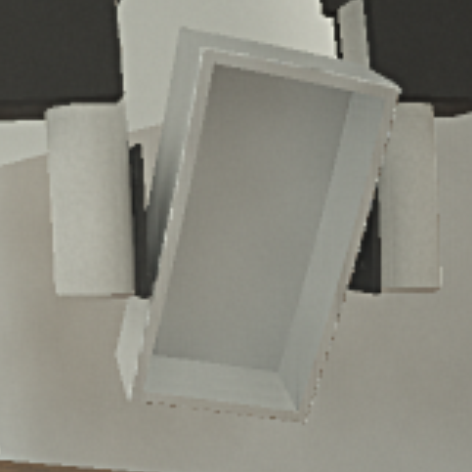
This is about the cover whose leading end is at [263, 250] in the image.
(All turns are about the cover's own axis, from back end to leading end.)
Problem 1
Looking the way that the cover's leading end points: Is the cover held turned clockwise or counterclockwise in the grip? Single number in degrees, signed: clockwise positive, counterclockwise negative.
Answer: -11.0
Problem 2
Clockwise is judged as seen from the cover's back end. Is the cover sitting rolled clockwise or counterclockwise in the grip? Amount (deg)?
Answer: Counterclockwise, 11.0 degrees
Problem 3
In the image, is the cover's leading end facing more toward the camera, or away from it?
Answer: Toward
